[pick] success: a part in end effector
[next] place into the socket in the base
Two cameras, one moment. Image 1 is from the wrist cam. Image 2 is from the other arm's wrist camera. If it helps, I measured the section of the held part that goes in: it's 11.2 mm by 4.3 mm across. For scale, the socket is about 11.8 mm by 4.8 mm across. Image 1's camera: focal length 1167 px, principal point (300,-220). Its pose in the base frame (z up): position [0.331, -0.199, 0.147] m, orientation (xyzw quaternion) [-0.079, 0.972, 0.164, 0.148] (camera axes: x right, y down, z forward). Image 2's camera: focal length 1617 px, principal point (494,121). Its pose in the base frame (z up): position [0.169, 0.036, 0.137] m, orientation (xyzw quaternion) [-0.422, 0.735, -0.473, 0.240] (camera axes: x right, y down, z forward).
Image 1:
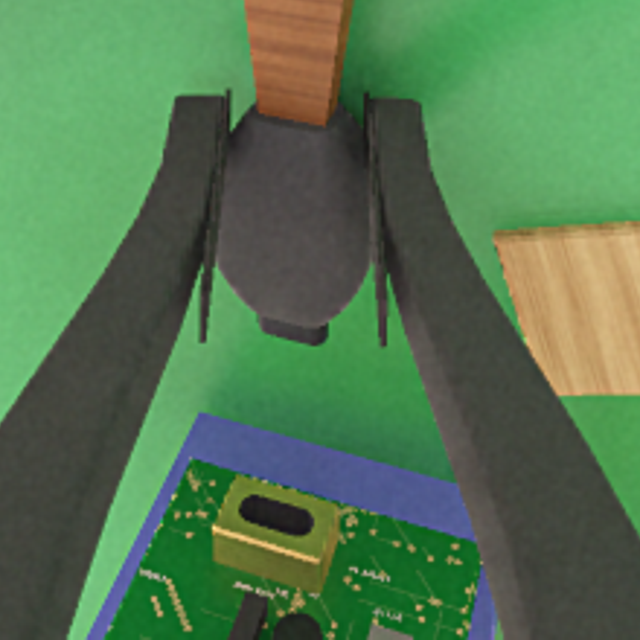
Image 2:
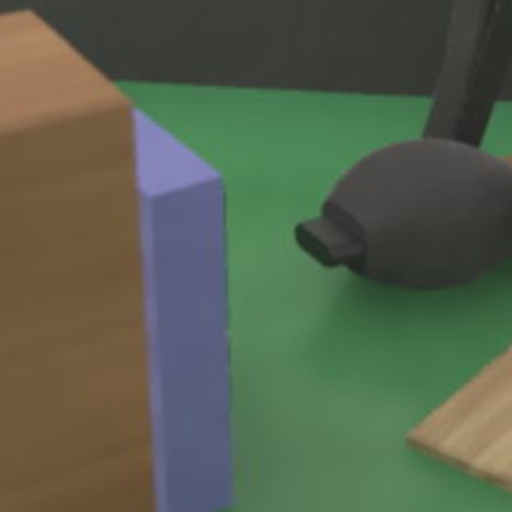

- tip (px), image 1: (293,330)
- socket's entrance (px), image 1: (276,515)
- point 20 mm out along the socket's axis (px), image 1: (275,412)
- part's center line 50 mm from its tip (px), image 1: (299,36)
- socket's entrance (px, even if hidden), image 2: (165,233)
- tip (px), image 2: (312,245)
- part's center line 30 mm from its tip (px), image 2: (468,201)
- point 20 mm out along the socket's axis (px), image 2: (287,195)
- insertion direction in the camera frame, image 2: [-0.78, 0.24, -0.57]
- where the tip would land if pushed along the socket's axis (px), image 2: (165,294)
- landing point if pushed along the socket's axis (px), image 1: (293,456)

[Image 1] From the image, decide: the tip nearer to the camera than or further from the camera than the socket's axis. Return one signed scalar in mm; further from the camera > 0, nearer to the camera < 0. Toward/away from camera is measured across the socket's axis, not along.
10.4

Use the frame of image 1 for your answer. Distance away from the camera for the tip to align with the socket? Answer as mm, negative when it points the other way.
-10.4

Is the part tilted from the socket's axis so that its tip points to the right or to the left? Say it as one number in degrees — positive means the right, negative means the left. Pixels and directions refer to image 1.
-1.0

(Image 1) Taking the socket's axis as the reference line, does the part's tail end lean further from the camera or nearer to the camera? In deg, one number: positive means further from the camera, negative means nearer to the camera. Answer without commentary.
2.2

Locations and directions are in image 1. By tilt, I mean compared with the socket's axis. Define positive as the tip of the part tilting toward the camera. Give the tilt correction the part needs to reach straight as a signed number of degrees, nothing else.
-2.2

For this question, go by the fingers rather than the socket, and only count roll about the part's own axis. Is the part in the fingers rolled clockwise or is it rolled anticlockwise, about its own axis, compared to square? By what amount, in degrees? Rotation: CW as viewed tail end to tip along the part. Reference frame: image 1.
clockwise, 17.6°

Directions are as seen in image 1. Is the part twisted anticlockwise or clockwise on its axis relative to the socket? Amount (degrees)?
anticlockwise, 0.2°

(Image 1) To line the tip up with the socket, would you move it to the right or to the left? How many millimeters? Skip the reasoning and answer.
left, 2.7 mm

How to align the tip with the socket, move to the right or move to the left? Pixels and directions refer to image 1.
left
